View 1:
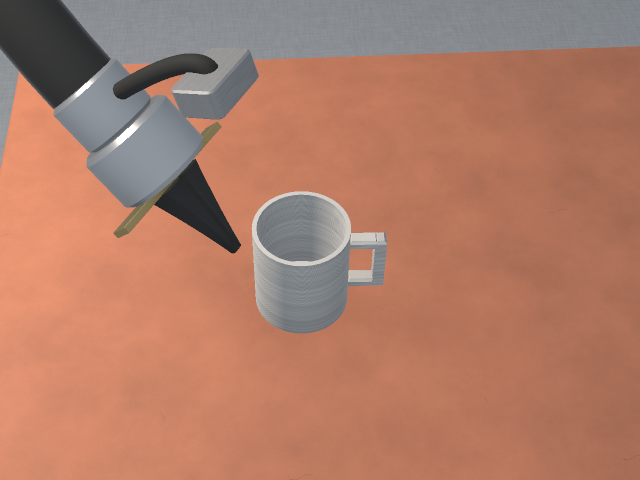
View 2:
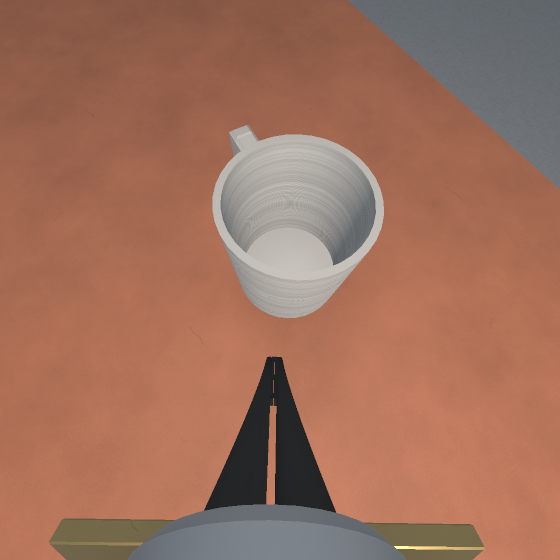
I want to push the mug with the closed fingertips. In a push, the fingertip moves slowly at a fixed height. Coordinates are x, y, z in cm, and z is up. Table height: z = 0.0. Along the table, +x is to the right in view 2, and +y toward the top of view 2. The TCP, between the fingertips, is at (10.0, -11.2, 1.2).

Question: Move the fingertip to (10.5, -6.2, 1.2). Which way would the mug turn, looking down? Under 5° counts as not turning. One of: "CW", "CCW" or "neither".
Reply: neither
